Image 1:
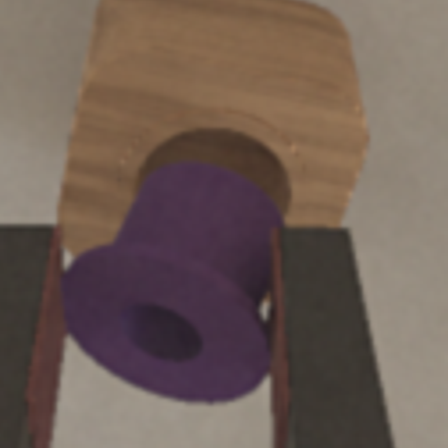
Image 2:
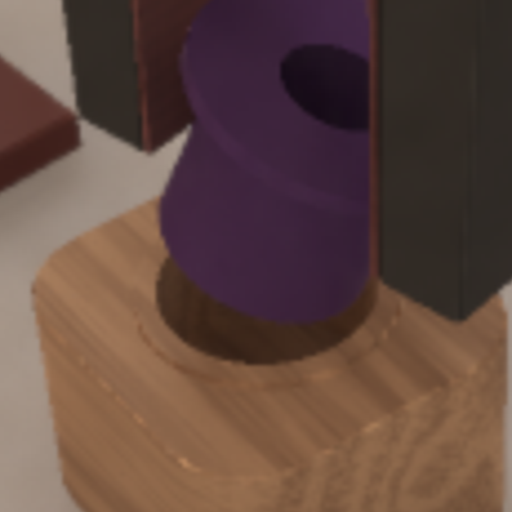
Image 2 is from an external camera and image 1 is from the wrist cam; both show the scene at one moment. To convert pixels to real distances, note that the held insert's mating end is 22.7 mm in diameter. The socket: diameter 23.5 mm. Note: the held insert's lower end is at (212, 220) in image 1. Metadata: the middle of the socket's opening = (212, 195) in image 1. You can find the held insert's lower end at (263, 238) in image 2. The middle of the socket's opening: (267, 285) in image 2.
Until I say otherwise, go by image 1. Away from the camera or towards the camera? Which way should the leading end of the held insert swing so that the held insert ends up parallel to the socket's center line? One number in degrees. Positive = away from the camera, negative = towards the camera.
13
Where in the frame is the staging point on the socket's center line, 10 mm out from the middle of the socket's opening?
(212, 234)
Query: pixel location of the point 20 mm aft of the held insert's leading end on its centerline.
(165, 323)
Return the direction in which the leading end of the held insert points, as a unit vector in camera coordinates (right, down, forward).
[0.33, -0.72, 0.61]
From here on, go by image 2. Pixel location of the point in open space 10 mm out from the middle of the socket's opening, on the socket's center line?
(261, 213)
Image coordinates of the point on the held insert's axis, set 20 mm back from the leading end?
(332, 99)
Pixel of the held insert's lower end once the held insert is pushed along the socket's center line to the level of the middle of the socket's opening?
(267, 285)
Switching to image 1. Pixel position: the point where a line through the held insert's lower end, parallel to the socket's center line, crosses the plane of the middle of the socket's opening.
(212, 195)
